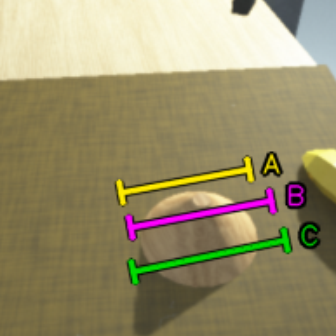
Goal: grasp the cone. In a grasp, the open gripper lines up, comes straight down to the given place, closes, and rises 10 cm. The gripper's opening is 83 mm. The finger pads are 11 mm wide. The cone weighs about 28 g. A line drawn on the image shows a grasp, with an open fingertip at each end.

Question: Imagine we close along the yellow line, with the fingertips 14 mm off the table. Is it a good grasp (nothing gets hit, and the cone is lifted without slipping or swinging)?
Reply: No
